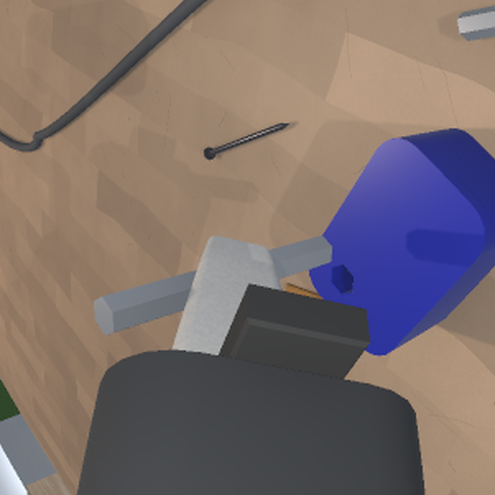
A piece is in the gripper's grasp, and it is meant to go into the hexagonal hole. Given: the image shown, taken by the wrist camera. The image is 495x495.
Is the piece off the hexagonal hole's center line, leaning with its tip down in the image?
yes

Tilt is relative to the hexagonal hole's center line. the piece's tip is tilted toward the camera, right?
no

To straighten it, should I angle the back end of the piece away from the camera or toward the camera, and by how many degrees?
Away from the camera, 4.1 degrees

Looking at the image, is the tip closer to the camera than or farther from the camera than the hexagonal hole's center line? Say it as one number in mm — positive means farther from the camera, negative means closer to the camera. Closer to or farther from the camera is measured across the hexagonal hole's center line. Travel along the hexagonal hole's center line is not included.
-15.4

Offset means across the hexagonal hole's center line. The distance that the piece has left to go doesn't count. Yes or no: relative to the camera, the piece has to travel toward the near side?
No

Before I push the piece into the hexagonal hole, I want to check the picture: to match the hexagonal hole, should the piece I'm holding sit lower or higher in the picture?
lower

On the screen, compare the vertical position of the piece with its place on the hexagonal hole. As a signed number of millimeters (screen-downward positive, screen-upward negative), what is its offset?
-9.6 mm
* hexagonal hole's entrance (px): (341, 279)
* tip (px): (321, 250)
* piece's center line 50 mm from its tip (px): (164, 297)
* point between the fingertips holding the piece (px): (229, 269)
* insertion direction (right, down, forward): [0.78, -0.27, 0.56]
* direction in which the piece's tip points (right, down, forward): [0.75, -0.22, 0.62]
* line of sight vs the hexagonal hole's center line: 45.2 degrees
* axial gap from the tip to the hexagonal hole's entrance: 18.4 mm
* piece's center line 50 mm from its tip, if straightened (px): (159, 308)
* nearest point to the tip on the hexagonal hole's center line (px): (298, 297)
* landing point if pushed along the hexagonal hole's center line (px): (365, 234)
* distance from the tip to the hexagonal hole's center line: 18.1 mm
